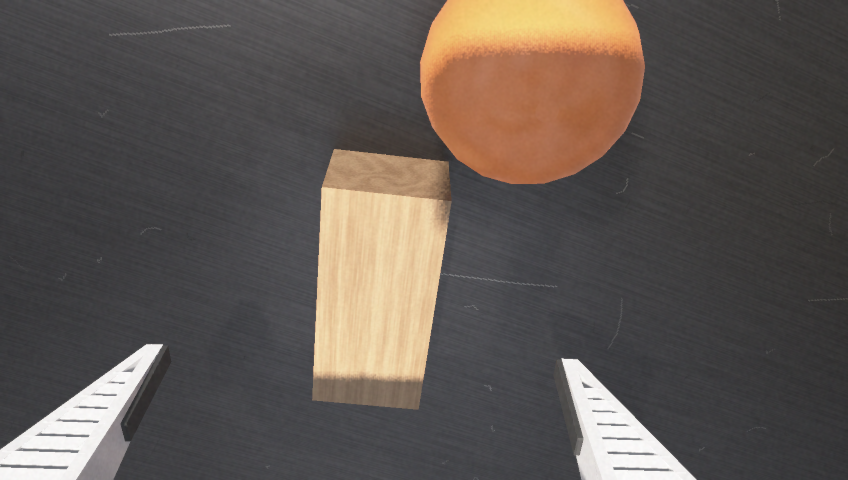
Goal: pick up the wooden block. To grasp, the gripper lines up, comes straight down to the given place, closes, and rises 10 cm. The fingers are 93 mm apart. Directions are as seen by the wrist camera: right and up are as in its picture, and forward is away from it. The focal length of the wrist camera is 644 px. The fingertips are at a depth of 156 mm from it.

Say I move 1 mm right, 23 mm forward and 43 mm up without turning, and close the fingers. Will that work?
Yes
